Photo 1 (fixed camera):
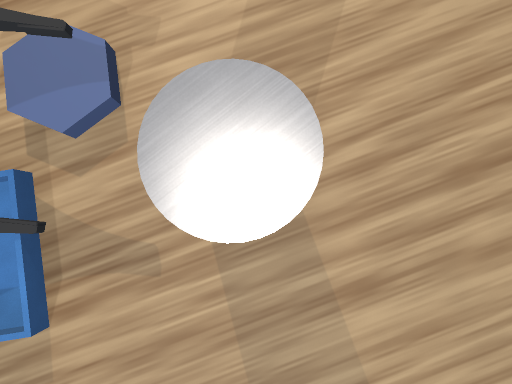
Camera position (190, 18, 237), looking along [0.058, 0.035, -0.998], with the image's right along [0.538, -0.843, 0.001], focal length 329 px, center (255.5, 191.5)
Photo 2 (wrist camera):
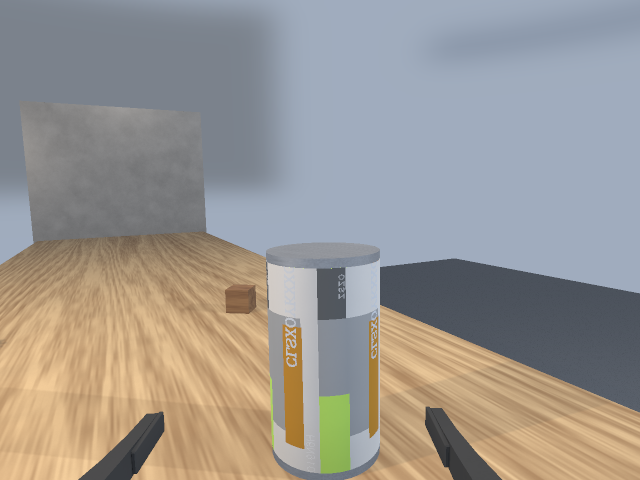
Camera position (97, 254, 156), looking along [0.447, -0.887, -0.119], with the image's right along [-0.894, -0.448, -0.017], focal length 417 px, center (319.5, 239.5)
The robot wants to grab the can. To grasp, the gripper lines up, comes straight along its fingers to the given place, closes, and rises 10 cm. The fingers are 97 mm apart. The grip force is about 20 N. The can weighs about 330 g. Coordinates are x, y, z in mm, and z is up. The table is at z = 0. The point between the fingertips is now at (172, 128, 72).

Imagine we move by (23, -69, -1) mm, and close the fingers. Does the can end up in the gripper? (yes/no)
no
